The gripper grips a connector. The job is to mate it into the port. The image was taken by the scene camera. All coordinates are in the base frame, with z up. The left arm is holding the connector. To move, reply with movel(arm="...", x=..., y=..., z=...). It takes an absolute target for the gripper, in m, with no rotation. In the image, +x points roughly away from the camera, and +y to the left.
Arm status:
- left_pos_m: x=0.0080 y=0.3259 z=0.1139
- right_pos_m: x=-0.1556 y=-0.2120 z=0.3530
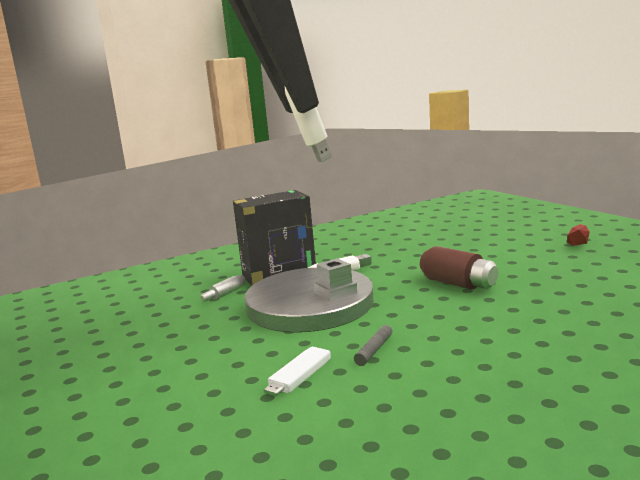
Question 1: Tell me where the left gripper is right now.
x=0.0080 y=0.3259 z=0.1139
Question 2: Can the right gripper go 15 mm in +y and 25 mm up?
movel(arm="right", x=-0.1556, y=-0.1970, z=0.3780)
